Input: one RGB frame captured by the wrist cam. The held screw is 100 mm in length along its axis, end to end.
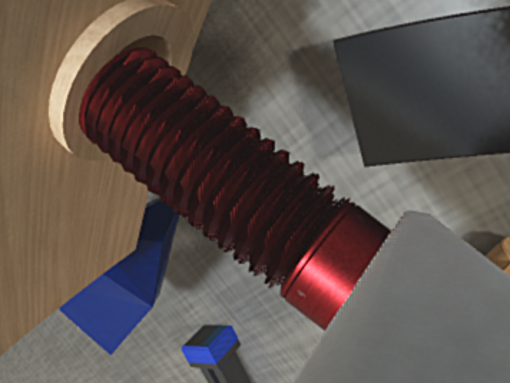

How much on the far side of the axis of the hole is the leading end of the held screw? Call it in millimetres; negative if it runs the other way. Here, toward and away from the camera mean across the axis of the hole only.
-3.4
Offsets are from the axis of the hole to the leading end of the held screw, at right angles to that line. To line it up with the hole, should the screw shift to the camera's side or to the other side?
the other side
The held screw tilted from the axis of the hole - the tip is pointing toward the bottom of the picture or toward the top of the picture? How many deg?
up, 1°
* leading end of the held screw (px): (117, 92)
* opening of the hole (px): (132, 85)
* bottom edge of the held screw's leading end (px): (87, 132)
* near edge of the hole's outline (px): (106, 65)
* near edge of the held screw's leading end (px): (94, 76)
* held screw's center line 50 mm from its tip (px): (331, 260)
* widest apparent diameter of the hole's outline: 114 px
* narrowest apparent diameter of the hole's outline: 59 px
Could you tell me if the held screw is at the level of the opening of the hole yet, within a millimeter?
yes
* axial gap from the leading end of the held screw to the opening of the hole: 0.4 mm
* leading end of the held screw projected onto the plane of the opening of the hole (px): (115, 91)
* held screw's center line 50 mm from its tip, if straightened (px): (334, 254)
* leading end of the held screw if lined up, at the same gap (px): (133, 86)
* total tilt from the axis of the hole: 2°
